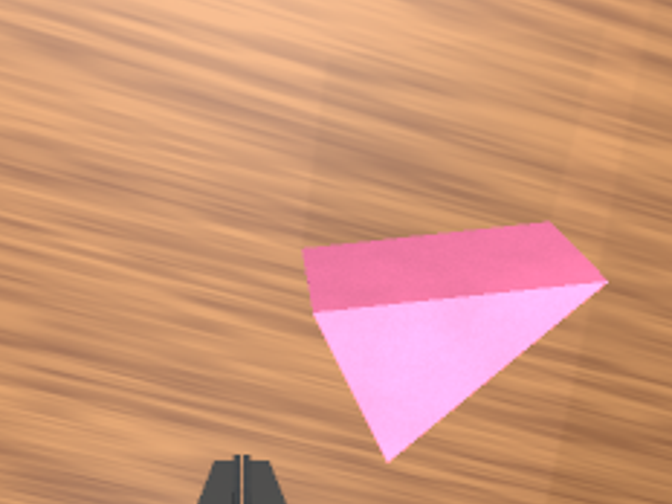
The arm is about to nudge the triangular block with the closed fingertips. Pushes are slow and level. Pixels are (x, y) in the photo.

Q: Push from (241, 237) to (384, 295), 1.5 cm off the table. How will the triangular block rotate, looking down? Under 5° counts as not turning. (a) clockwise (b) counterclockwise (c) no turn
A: c

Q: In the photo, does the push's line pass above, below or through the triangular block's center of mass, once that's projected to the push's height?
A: Through it

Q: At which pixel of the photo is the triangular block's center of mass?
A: (418, 317)

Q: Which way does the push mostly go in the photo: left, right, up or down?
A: right
